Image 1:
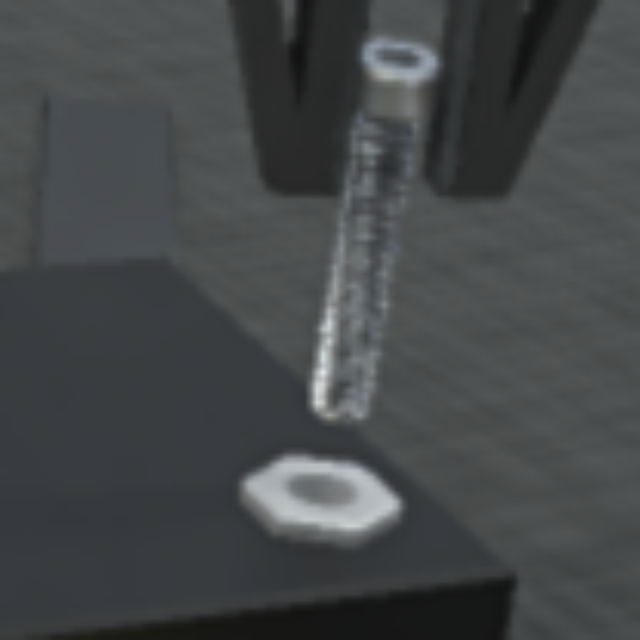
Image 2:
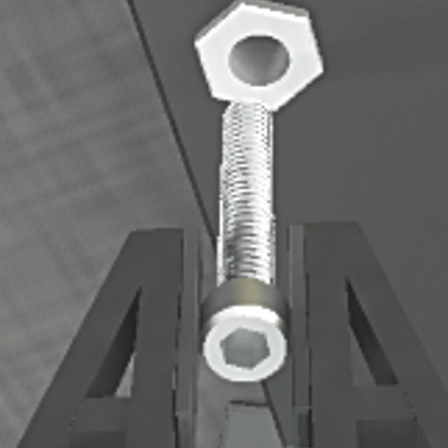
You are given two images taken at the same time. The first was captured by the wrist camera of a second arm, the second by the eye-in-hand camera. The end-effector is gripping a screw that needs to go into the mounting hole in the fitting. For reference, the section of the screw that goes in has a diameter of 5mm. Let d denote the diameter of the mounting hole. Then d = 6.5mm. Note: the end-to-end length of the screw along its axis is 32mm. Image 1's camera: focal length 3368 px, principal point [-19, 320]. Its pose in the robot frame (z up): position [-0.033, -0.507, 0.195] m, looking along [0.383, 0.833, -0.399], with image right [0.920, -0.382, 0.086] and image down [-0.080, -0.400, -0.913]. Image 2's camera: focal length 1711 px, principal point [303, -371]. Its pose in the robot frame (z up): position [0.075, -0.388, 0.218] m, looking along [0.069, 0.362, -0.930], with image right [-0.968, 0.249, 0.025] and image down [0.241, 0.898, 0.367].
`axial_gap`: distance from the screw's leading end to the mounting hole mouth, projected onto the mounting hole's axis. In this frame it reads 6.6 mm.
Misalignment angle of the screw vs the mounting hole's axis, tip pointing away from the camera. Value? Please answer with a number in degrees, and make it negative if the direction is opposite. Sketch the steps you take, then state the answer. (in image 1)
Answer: If it were straight, the screw would be seen about 66° from end-on
It's seen about 63° from end-on
Its tail end leans 66 - 63 = 3° towards the camera, so its tip points away from the camera
=> +3
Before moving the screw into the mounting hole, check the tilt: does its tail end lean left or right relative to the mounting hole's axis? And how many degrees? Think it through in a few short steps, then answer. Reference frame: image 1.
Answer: Tip at [340, 409]
30 mm back along its center line: [392, 85]
If it were straight, that would be at [387, 77]
The difference has a component of 6.2 px right
At about 12.36 px/mm, that's 6.2 / 12.36 = 0.5 mm
Its tail end leans asin(0.5 / 30) = 1° that way, so its tip points left
=> right, 1 degree
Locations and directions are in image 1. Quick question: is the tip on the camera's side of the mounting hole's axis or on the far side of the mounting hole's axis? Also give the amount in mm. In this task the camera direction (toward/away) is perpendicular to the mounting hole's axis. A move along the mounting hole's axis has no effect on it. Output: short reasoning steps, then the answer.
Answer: Image 1: tip at [340, 409], mounting hole at [322, 489]
Image 2: tip at [247, 117], mounting hole at [259, 60]
Let g be the gap along the axis, d the offset away from image 1's camera, and s the offset to the right in image 1
s ≈ 0.5 mm
In image 1 it looks 6.9 mm out along the axis: 0.9 g + 0.43 d = 6.9
In image 2 it looks 5.5 mm out along the axis: 0.58 g + 0.78 d - 0.23 s = 5.5
Solving: g = 6.6 mm, d = 2.3 mm
=> far side, 2.3 mm
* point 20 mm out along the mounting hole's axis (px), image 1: [353, 274]
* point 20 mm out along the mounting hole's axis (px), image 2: [259, 190]
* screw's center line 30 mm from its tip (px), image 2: [245, 327]
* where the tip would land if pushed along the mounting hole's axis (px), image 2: [248, 77]
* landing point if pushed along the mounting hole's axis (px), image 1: [330, 478]
